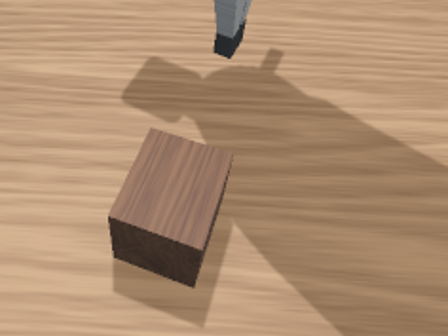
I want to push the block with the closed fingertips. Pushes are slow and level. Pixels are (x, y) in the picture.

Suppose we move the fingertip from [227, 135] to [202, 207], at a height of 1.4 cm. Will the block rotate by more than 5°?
Yes
